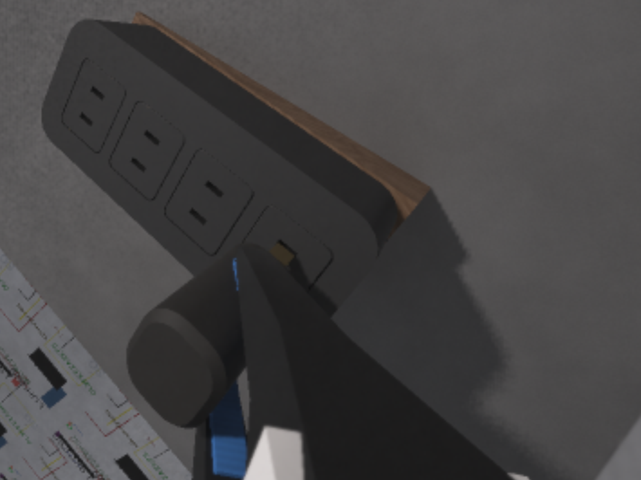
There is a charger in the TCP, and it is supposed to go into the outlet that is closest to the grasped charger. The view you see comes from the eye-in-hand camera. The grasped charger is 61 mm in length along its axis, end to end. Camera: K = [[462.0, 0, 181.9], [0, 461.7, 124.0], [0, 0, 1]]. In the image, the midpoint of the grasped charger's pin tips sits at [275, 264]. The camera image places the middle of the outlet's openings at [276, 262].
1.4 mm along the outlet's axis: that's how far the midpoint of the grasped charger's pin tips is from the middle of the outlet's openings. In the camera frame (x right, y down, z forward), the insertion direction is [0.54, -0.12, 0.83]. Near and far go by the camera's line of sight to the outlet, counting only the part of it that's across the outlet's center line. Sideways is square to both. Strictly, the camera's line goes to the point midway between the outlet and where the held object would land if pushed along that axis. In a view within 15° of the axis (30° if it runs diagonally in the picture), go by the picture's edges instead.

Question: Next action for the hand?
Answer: It's lined up and straight, so guide it straight in.

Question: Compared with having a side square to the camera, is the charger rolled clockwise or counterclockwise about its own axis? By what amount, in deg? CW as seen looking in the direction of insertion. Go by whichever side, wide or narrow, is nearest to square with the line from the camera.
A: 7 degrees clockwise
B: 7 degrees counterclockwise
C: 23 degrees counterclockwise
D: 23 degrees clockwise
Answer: B

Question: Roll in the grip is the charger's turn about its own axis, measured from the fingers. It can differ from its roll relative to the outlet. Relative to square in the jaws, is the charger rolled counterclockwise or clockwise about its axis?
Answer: Clockwise

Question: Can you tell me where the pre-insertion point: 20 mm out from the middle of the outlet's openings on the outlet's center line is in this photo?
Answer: [250, 288]

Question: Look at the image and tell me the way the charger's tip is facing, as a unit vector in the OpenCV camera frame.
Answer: [0.54, -0.12, 0.83]

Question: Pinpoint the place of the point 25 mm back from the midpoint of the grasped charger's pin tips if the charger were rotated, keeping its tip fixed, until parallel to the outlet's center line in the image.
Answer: [241, 298]

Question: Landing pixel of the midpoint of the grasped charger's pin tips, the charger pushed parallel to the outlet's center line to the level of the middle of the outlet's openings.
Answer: [276, 262]
